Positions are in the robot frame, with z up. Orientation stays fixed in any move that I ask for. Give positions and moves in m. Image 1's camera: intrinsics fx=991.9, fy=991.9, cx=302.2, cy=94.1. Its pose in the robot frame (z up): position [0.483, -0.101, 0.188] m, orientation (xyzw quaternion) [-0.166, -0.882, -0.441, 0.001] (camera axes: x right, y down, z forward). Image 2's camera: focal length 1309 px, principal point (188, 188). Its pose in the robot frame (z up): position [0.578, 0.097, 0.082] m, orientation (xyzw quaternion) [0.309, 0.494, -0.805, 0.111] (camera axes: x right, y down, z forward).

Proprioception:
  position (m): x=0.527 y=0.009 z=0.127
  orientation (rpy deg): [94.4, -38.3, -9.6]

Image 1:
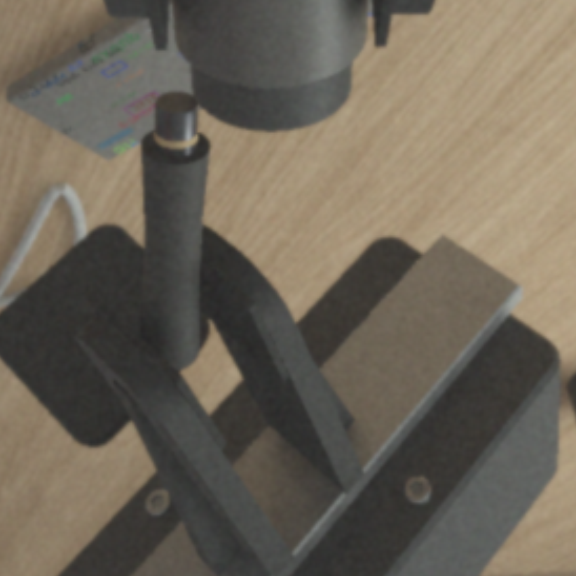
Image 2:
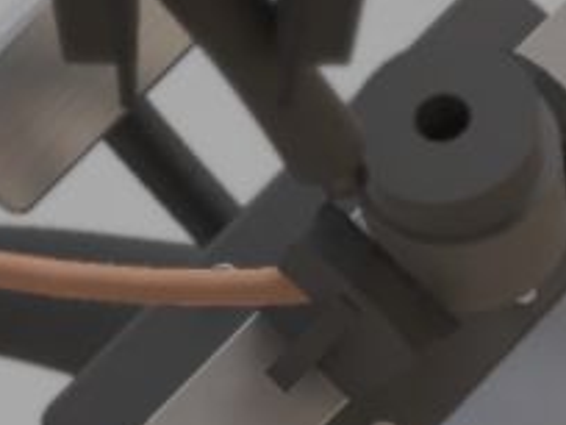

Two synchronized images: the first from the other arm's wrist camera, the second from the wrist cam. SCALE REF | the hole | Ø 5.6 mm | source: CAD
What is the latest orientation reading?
[94.4, -38.3, -9.6]
